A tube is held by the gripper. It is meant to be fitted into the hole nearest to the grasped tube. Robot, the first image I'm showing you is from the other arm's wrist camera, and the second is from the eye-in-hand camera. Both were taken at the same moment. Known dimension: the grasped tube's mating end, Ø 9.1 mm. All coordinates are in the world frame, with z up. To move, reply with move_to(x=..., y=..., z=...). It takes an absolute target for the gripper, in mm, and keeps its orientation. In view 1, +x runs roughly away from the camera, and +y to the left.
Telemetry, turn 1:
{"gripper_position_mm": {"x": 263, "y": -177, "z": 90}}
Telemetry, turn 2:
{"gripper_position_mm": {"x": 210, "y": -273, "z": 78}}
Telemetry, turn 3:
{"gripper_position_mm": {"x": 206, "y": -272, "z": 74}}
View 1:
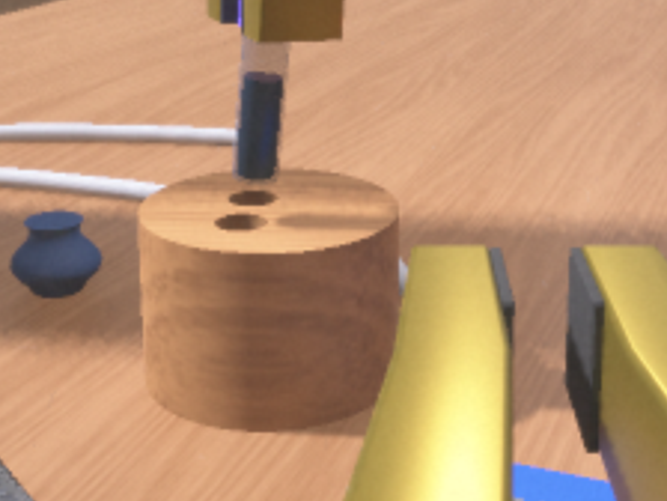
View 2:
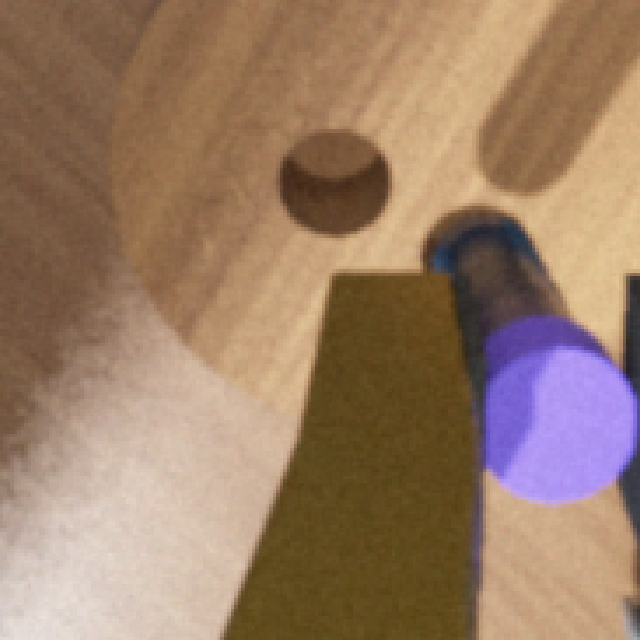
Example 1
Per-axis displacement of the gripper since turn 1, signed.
{"x": -57, "y": -95, "z": -16}
